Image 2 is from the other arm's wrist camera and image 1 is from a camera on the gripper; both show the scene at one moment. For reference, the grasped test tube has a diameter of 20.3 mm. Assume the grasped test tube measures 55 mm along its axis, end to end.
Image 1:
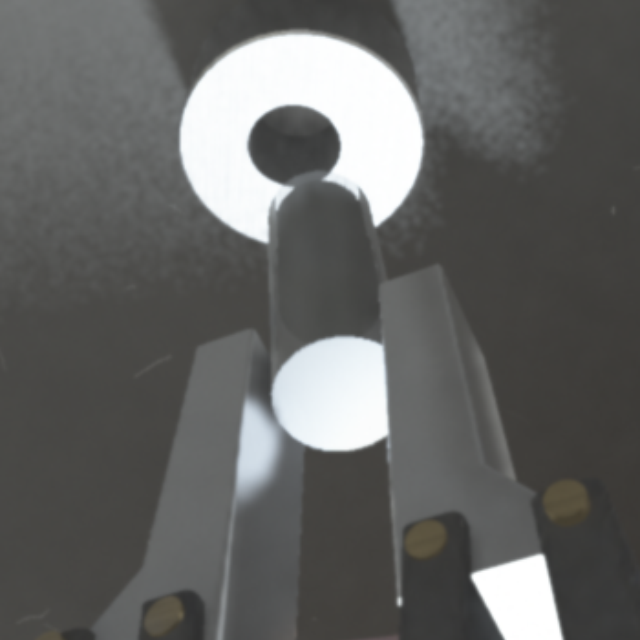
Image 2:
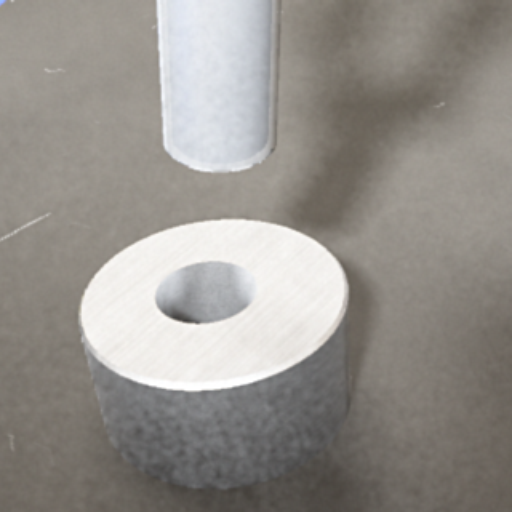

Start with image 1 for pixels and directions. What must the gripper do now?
Tilt the grasped test tube's tail end 4 degrees left and 4 degrees away from the camera, pivoting on its tip. Shift the grasped test tube 6.1 mm left and 3.1 mm away from the camera. Then slide it straight in.
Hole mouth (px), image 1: (294, 146)
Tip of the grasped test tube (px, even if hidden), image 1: (319, 215)
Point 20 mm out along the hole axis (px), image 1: (290, 192)
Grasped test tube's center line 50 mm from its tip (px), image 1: (339, 373)
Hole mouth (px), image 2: (205, 291)
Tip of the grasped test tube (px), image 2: (220, 146)
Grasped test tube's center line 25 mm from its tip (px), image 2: (219, 8)
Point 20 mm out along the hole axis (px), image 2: (193, 208)
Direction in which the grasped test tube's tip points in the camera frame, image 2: [0.01, 0.75, 0.66]
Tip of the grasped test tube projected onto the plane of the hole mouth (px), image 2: (238, 292)
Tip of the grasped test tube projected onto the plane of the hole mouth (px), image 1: (322, 135)
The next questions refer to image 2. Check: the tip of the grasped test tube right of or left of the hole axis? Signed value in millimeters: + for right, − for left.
6.6
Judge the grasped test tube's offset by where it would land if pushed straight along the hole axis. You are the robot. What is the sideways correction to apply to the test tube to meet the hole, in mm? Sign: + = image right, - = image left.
-6.6 mm
